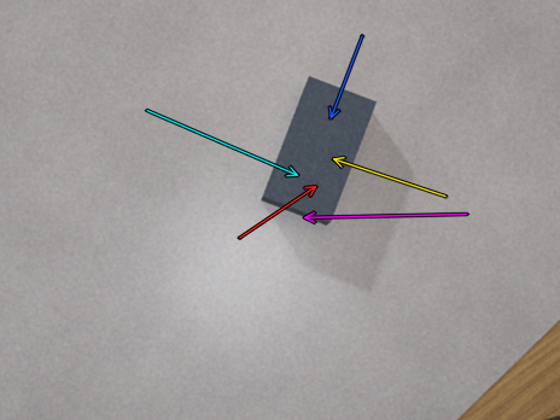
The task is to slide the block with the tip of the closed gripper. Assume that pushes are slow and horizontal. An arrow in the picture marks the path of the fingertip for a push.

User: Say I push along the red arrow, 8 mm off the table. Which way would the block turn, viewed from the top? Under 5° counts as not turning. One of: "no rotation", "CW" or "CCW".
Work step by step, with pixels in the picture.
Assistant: The push goes from (239, 238) to (315, 186).
In the picture, it goes mostly right.
The center of mass is at (317, 151).
The push's line passes below the center of mass.
Pushing right, below the center of mass, turns it counterclockwise.
Answer: CCW
